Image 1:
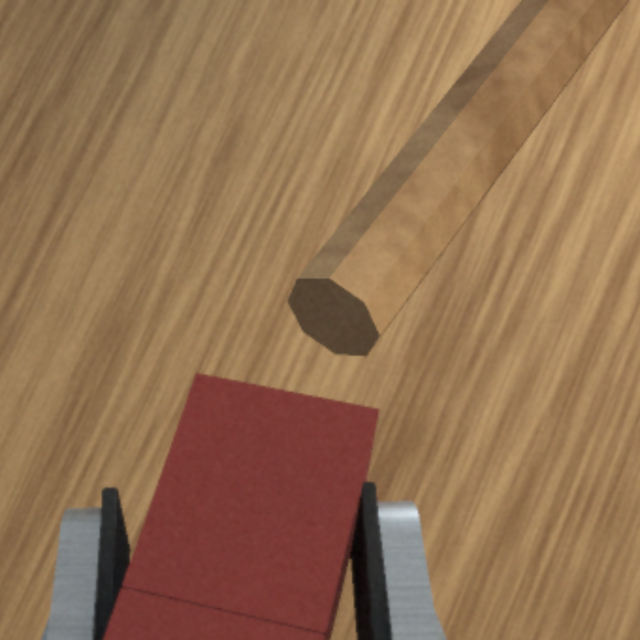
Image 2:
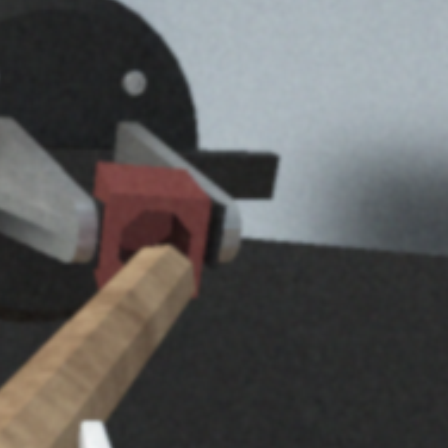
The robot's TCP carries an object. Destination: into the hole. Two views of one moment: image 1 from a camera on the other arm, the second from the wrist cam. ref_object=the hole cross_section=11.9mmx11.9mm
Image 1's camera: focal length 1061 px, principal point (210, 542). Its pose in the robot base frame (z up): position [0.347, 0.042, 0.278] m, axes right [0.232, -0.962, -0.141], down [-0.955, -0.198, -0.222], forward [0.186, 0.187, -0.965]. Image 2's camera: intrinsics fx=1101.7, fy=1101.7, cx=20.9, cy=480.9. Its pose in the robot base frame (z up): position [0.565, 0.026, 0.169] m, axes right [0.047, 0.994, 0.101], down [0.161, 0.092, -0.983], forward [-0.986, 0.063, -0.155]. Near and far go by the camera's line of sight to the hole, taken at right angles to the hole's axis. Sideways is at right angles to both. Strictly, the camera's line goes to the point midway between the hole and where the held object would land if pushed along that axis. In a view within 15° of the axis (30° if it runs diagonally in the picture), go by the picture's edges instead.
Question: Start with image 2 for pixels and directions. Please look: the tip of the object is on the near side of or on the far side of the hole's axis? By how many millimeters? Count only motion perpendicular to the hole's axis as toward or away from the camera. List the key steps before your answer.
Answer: Image 2: tip at (160, 280), hole at (154, 246)
Image 1: tip at (332, 317), hole at (283, 443)
Let g be the gap along the axis, d the offset away from image 2's camera, and s the offset to the right in image 2
s ≈ -1.5 mm
In image 2 it looks 5.0 mm out along the axis: 0.27 g + 0.96 d + 0.01 s = 5.0
In image 1 it looks 13.9 mm out along the axis: 0.83 g - 0.5 d + 0.23 s = 13.9
Solving: g = 17.4 mm, d = 0.3 mm
Answer: far side, 0.3 mm
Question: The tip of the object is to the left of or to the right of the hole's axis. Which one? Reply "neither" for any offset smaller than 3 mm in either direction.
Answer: neither
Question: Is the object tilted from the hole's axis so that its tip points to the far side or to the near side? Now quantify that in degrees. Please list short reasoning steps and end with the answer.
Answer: Tip at (160, 280)
50 mm back along its center line: (78, 378)
If it were straight, that would be at (217, 400)
The difference has a component of 72.6 px to the near side
At about 8.07 px/mm, that's 72.6 / 8.07 = 9.0 mm
Its tail end leans asin(9.0 / 50) = 10° that way, so its tip points to the far side
Answer: far side, 10°
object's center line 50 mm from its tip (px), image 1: (542, 45)
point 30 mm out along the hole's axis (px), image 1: (347, 221)
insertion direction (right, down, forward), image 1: [-0.26, 0.85, -0.46]
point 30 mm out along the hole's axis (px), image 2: (180, 297)
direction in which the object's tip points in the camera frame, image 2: [0.30, -0.39, 0.87]
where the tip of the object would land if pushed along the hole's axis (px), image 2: (147, 252)
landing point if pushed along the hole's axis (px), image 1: (294, 452)
